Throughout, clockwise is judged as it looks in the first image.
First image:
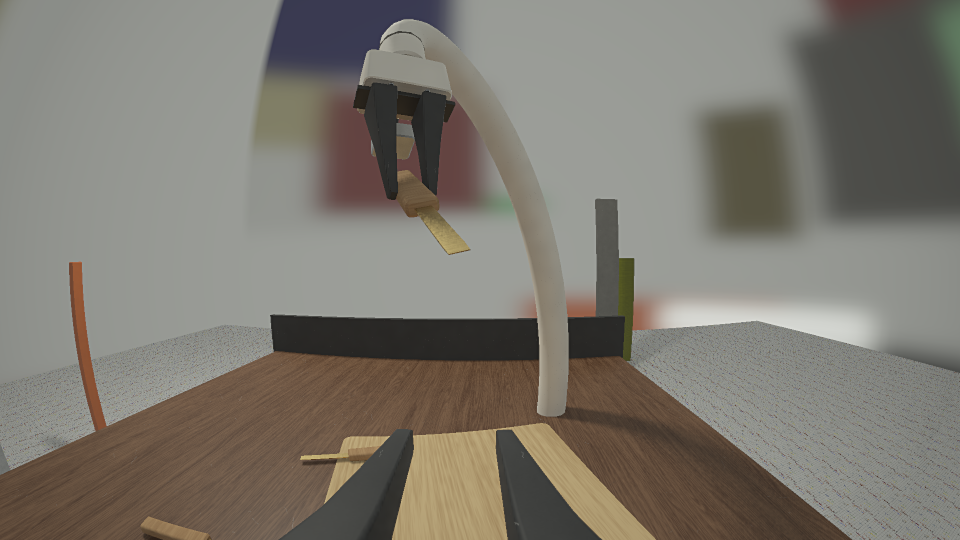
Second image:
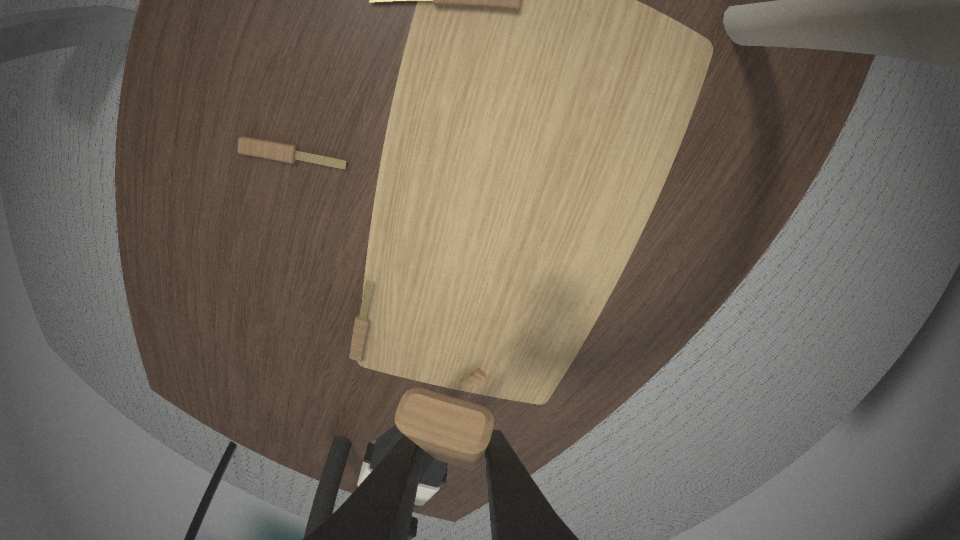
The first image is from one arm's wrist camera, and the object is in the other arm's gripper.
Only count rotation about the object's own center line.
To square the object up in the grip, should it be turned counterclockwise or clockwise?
Clockwise
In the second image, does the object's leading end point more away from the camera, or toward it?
Away
